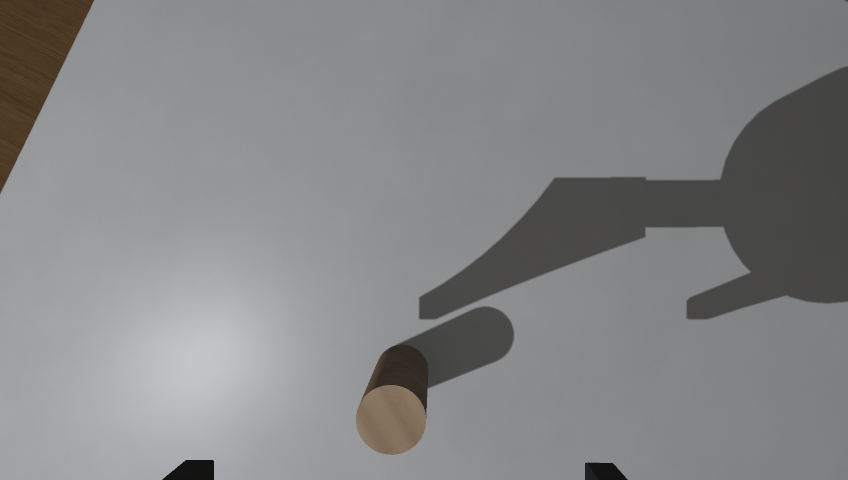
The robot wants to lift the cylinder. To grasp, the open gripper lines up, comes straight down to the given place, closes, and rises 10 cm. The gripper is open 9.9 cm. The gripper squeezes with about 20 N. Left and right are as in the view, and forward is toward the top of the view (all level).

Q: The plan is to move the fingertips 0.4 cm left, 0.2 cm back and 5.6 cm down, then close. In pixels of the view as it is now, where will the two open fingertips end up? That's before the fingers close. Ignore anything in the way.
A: (266, 407) and (529, 408)

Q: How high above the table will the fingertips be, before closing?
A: 4.2 cm

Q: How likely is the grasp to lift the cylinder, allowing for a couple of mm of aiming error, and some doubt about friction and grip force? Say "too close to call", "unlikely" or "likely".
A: likely
